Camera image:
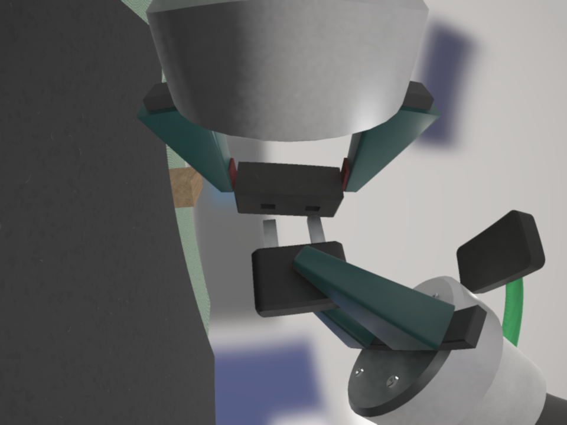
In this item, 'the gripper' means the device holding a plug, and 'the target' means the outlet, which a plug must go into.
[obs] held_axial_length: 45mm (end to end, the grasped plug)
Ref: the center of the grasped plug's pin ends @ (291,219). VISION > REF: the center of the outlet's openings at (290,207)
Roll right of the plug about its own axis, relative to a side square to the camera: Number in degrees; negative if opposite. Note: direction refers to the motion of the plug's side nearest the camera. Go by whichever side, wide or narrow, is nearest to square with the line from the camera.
7
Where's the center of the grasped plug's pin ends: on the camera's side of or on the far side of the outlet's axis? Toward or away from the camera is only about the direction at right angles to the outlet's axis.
far side
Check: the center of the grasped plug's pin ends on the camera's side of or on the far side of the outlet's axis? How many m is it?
far side, 0.004 m
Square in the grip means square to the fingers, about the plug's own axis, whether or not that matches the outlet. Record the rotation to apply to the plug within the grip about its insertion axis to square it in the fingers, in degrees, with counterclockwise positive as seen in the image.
-3°
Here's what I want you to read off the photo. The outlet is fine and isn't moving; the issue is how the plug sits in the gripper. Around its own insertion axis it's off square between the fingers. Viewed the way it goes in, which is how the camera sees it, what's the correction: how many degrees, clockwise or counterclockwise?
3 degrees clockwise
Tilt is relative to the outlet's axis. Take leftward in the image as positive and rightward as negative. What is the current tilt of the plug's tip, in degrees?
8°
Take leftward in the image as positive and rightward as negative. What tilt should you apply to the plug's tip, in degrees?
-8°
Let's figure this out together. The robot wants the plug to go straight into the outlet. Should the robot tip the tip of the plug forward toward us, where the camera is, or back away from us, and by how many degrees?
Forward toward us, 5 degrees.
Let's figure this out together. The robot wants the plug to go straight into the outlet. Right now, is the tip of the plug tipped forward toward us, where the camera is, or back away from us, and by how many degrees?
Back away from us, 5 degrees.
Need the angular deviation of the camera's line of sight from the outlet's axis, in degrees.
60°
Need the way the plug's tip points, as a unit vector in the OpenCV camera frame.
[-0.11, -0.83, 0.55]
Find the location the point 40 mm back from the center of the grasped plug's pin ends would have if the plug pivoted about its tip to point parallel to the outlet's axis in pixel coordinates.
(291,300)
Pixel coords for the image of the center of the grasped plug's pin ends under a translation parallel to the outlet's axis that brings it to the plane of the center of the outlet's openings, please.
(291,211)
